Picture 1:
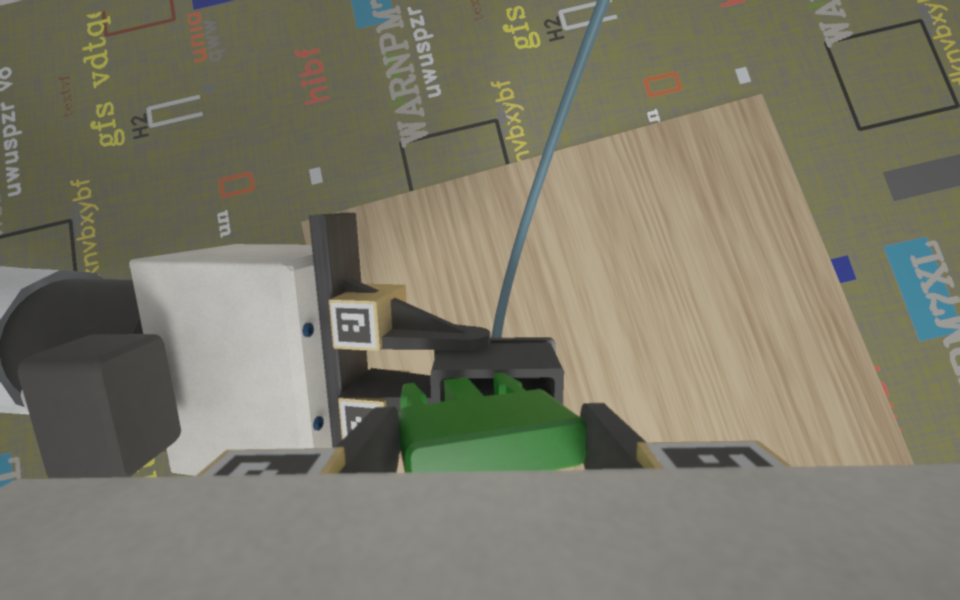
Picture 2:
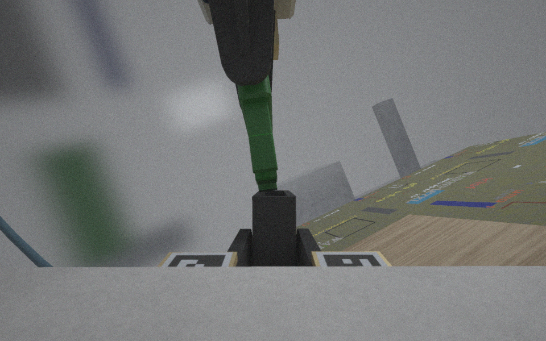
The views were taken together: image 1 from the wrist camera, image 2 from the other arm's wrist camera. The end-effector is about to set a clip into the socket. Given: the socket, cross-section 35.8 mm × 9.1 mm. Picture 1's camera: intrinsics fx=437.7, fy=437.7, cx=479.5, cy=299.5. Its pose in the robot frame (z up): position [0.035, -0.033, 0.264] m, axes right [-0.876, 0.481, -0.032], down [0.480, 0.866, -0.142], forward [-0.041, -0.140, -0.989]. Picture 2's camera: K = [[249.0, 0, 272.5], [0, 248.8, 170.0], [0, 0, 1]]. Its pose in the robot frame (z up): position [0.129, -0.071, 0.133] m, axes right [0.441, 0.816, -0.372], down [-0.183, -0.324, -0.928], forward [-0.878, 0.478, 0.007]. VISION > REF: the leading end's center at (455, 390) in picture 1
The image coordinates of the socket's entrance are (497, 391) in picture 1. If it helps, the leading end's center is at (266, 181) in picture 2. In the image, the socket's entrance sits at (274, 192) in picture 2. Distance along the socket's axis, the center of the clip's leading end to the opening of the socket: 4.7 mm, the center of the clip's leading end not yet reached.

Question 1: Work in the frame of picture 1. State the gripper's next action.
Swing the clip's rear end 15° left and 9° farther from the camera, pivoting on its leading end. Move the clip 12.7 mm right and 2.1 mm farther from the camera. Then guide it straight in.

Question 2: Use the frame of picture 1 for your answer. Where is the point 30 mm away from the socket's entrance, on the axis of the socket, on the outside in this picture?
(501, 444)

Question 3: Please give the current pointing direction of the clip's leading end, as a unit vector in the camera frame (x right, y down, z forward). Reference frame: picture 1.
[-0.26, -0.09, 0.96]

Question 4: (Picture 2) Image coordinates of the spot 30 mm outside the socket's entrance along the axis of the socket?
(273, 120)

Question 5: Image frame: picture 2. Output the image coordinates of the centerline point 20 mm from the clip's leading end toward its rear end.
(260, 132)

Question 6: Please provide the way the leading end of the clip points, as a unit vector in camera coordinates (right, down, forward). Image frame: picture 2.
[0.14, 0.95, -0.30]

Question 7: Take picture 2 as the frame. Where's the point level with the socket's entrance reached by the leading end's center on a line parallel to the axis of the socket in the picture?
(266, 195)

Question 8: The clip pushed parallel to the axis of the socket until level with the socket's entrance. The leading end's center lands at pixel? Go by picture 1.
(456, 384)
